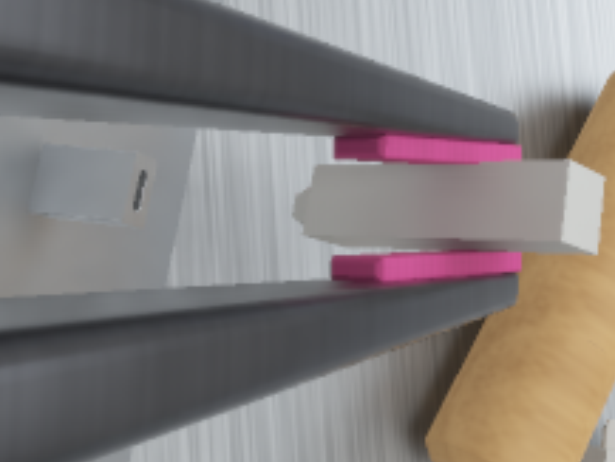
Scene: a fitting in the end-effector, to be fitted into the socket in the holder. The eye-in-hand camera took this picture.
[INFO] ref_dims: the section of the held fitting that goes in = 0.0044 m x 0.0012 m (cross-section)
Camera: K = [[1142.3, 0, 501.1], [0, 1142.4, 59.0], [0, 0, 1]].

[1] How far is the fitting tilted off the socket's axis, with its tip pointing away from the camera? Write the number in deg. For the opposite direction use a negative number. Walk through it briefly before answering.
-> If it were straight, the fitting would be seen about 67° from end-on
It's seen about 46° from end-on
Its back end leans 67 - 46 = 21° nearer to the camera, so its tip points further from the camera
Answer: 21

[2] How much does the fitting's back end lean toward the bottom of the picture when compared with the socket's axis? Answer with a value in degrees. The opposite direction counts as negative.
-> -4

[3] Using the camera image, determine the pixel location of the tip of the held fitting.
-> (296, 206)

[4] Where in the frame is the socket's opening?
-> (140, 190)

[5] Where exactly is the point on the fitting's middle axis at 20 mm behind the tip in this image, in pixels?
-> (442, 207)

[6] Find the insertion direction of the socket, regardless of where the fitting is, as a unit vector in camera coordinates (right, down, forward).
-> [-0.97, -0.07, 0.23]

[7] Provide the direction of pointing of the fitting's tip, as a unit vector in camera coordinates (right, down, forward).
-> [-0.83, 0.07, 0.55]

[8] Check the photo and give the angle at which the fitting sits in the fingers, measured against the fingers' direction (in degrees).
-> 90

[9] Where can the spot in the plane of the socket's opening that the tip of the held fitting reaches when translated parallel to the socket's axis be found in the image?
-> (140, 190)

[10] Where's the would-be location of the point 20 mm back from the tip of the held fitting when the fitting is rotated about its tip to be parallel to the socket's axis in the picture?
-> (471, 225)
